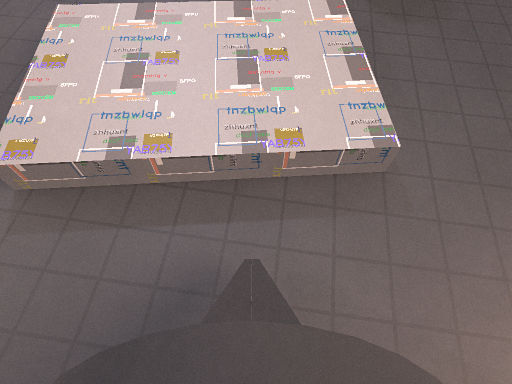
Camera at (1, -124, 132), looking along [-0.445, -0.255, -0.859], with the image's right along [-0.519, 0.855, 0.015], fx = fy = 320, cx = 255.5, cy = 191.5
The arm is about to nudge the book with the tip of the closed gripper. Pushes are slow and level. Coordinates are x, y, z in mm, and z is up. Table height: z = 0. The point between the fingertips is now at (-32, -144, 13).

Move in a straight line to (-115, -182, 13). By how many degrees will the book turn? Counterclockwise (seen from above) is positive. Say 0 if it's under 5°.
18

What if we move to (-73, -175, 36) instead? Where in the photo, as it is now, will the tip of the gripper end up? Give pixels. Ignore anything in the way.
(238, 123)

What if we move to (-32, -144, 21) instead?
(252, 257)

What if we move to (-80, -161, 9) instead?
(273, 166)
